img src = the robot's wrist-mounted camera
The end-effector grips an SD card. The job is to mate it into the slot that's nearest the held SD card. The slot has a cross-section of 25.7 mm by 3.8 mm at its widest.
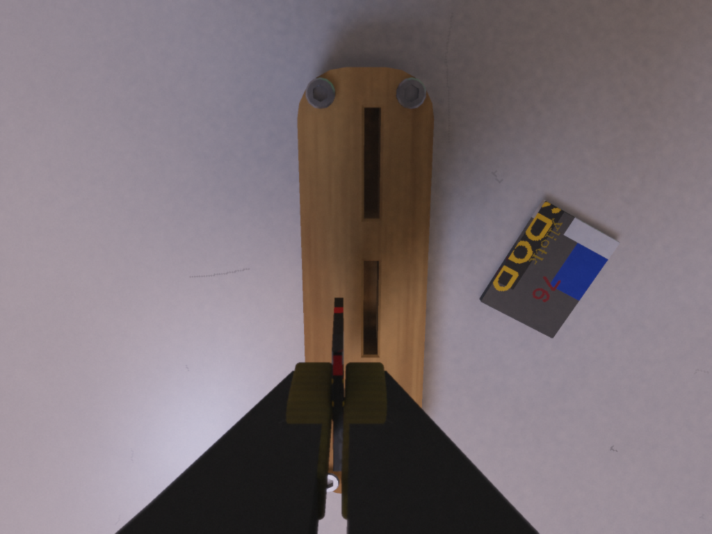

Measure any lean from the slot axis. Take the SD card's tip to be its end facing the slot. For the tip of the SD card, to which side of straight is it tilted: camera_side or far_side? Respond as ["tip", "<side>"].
["tip", "far_side"]

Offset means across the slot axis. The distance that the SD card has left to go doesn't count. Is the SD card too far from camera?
Yes

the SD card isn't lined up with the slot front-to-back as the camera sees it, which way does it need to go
forward, toward the camera

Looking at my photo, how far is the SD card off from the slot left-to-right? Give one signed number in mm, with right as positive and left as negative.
-7.7 mm
